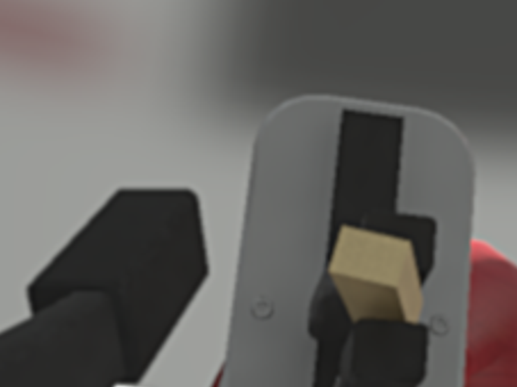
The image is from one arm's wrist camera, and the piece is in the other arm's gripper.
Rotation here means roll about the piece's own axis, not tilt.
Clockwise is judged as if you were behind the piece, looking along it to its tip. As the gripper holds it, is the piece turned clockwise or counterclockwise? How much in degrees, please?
11 degrees counterclockwise
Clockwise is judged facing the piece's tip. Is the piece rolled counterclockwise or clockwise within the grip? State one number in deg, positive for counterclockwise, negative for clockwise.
-11
